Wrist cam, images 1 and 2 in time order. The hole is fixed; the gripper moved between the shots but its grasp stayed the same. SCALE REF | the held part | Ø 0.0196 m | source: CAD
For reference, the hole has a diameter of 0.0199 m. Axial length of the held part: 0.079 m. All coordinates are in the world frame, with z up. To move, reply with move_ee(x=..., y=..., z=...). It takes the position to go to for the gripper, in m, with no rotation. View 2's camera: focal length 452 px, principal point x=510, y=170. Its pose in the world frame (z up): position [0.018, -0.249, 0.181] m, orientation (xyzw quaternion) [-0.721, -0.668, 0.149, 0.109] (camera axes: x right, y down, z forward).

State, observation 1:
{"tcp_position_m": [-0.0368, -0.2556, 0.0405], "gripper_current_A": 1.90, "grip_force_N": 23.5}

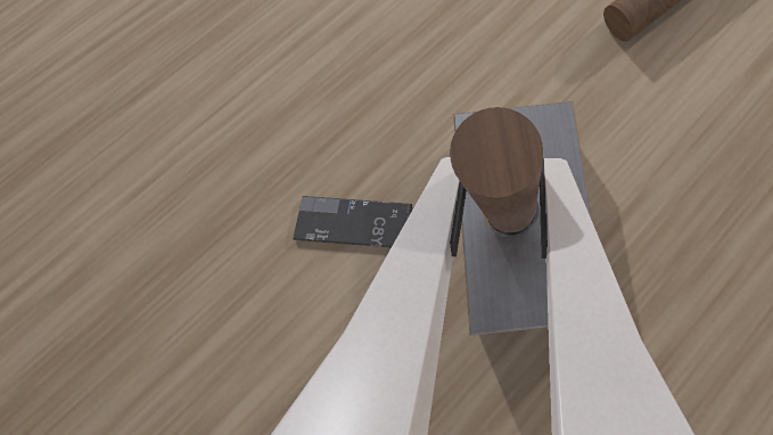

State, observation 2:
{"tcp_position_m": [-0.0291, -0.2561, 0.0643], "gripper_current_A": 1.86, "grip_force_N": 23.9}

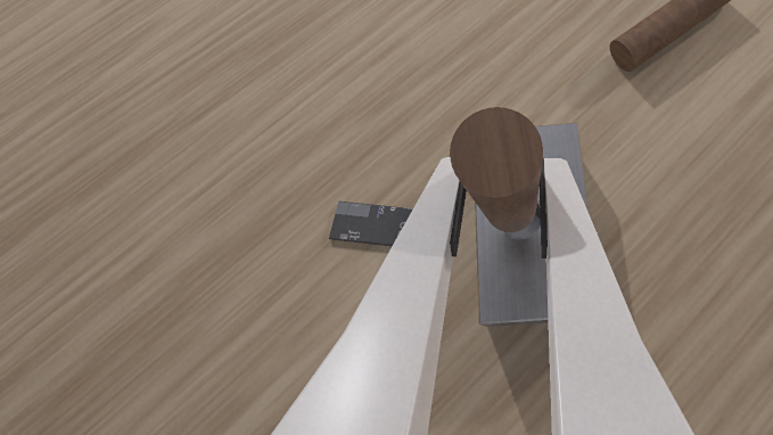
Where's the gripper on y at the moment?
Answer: -0.2561 m
